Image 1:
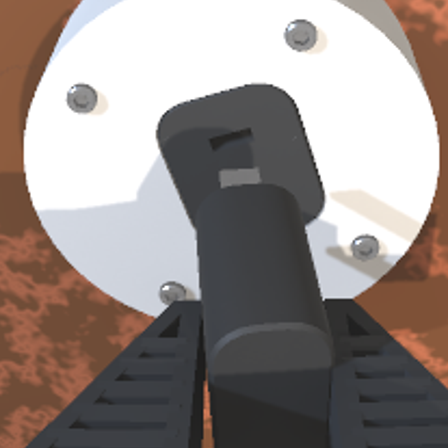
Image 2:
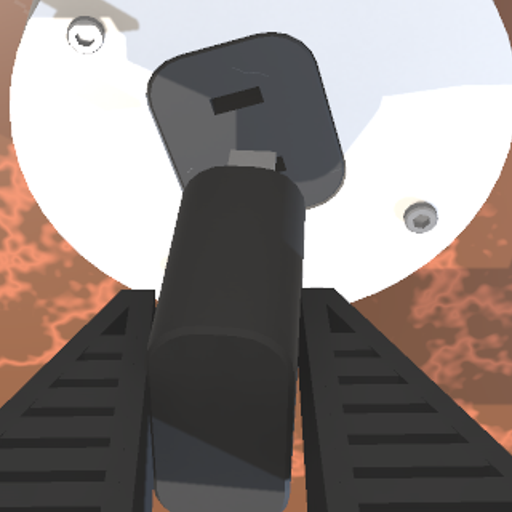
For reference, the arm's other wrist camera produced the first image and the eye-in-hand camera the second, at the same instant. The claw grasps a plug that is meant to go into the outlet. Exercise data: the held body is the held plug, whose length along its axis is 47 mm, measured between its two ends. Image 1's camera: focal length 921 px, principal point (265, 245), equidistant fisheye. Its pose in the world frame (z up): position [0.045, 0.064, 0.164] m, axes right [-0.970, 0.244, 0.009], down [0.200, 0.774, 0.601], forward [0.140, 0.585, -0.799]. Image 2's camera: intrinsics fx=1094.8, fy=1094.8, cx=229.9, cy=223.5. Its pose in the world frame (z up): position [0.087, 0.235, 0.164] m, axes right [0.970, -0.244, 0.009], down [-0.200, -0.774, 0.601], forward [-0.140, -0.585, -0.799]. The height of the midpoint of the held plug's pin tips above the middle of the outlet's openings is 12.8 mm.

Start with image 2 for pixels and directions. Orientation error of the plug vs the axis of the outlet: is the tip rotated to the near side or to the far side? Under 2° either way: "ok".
ok
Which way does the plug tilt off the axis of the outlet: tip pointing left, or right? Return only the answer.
right
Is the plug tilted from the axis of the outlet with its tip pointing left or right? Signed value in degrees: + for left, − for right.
-6
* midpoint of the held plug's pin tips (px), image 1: (239, 203)
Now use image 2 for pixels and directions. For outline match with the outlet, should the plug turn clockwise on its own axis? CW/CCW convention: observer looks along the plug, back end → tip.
no
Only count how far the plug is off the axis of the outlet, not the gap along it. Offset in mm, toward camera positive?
-1.3 mm
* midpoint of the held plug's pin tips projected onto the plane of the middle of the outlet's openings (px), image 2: (250, 142)
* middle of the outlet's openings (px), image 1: (242, 169)
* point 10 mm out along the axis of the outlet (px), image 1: (241, 200)
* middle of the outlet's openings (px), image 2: (248, 135)
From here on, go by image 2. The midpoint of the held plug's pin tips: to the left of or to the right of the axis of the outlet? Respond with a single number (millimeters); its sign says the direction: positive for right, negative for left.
0.3
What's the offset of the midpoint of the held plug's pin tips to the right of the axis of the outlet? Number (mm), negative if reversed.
0.3
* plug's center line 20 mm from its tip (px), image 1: (251, 280)
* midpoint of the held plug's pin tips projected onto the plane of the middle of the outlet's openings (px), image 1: (240, 163)
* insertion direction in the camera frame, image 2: [-0.01, -0.60, 0.80]
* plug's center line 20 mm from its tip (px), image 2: (241, 280)
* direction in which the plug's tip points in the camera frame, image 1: [-0.11, -0.61, 0.79]
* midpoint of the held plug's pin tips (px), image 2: (253, 191)
